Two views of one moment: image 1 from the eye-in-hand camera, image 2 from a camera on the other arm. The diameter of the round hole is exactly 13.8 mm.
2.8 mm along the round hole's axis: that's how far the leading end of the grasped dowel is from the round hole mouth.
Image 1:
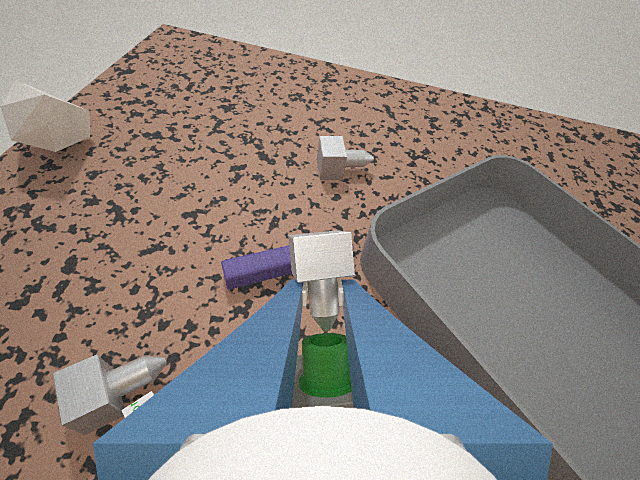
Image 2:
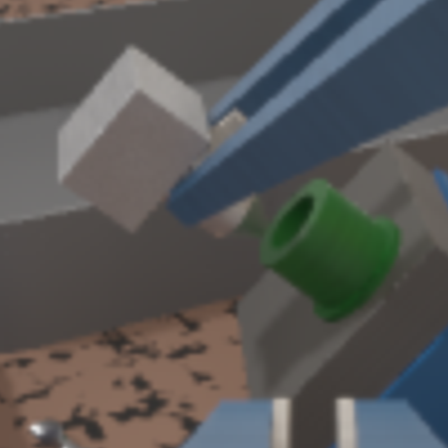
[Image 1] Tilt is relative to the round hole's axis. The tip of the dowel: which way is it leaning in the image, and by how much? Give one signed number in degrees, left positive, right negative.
-3°
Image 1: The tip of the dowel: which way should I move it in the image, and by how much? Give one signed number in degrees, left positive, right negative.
3°
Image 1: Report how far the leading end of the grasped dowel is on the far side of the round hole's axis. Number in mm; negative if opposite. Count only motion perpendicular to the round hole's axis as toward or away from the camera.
+5.8
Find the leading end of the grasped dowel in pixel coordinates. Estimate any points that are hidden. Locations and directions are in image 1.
(326, 330)
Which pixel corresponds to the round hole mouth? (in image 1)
(326, 340)
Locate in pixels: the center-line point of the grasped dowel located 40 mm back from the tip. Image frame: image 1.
(318, 241)
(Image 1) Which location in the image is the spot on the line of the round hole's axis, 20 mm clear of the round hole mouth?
(324, 295)
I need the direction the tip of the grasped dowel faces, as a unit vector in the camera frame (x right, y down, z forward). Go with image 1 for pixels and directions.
[0.09, 0.99, 0.05]
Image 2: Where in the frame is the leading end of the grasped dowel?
(264, 231)
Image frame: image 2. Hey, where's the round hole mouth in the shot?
(292, 221)
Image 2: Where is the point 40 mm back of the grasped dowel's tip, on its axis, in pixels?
(109, 121)
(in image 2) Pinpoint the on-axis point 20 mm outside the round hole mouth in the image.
(217, 165)
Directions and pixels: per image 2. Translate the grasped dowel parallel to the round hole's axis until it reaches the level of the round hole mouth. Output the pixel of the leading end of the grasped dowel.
(274, 238)
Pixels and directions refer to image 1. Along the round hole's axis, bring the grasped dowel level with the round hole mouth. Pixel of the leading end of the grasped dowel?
(326, 336)
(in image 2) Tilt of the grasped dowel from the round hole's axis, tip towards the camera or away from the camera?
Away
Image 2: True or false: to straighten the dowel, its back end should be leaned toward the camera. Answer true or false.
false
